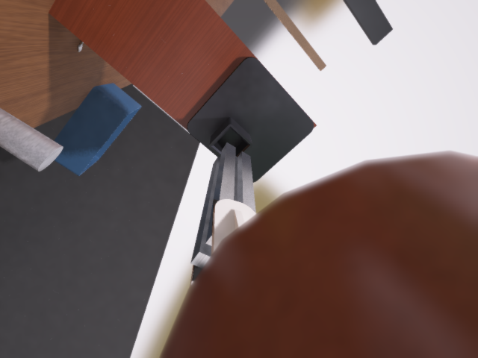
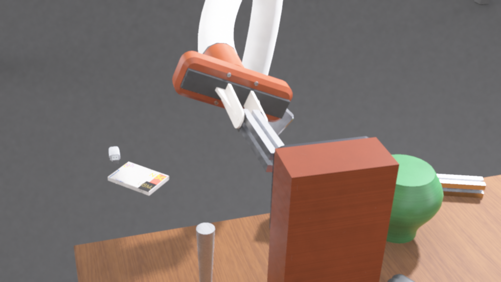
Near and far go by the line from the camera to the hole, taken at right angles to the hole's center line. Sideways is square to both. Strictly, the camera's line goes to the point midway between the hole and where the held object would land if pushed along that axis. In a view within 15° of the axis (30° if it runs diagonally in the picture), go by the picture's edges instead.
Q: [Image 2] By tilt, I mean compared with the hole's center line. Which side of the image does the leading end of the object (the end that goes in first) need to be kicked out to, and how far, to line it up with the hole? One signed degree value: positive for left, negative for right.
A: 3°
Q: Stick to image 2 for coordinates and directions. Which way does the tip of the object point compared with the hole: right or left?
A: Right
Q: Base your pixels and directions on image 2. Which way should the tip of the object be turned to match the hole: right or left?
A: Left
